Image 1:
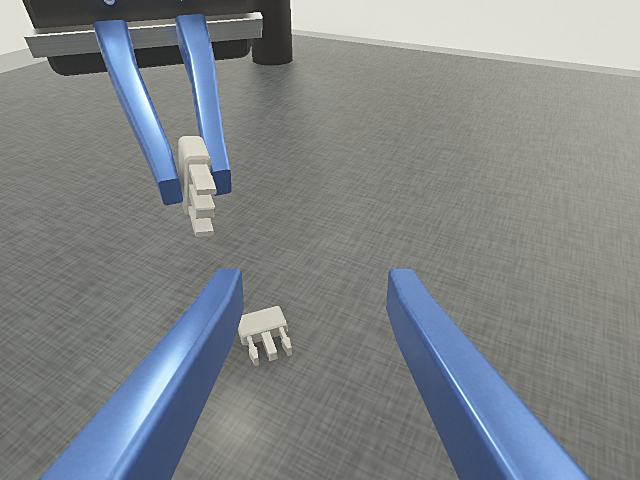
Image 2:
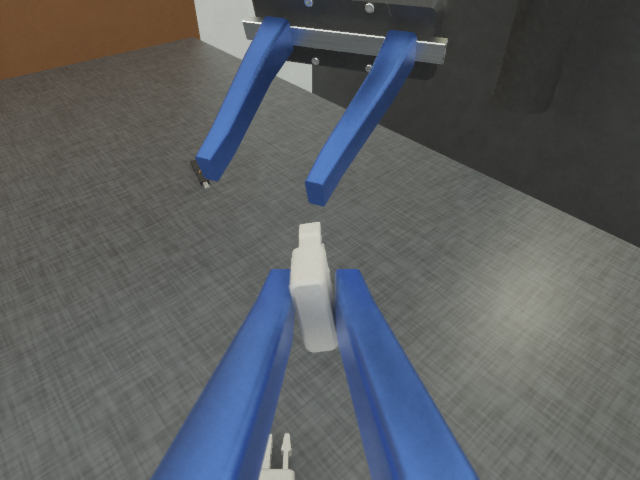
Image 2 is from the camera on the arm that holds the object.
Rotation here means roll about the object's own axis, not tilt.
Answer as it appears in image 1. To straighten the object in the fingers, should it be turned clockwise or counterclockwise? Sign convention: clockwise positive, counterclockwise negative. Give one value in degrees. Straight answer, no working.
-10

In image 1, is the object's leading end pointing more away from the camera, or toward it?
Toward
